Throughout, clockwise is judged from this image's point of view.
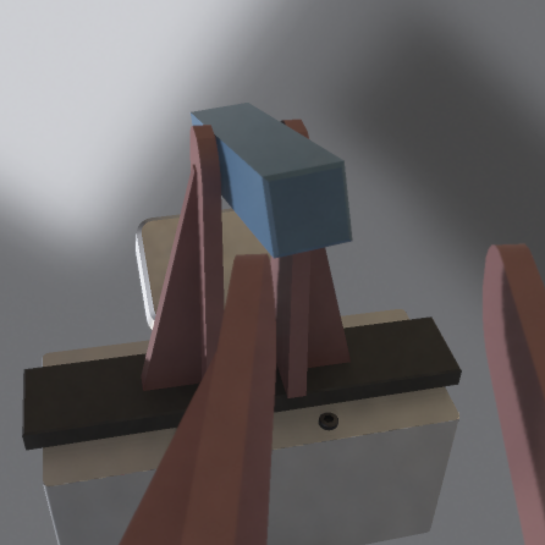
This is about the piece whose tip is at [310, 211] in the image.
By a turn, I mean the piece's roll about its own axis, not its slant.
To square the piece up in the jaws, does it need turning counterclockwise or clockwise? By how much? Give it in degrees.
clockwise, 6°
